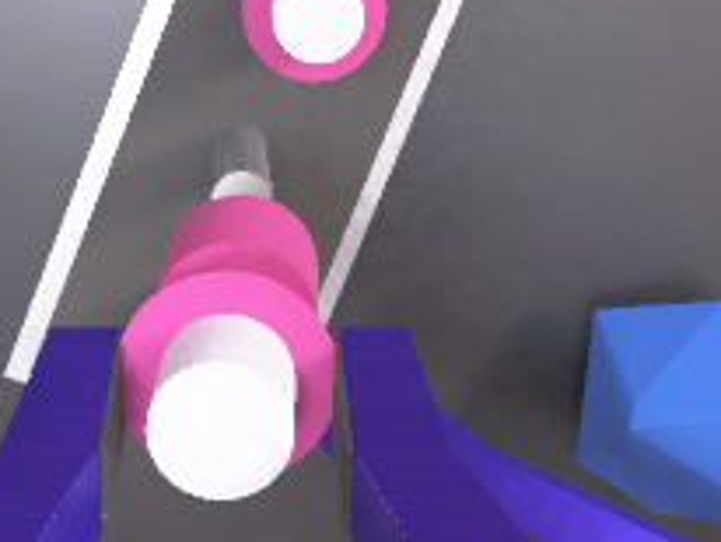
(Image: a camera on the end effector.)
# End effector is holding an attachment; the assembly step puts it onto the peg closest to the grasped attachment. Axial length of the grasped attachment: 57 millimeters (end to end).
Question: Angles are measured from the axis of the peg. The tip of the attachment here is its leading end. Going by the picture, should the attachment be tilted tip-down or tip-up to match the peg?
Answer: tip-down

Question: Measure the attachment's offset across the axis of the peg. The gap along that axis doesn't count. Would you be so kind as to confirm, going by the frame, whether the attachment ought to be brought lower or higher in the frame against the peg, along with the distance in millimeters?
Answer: Lower, 2 mm

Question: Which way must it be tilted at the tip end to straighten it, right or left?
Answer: left
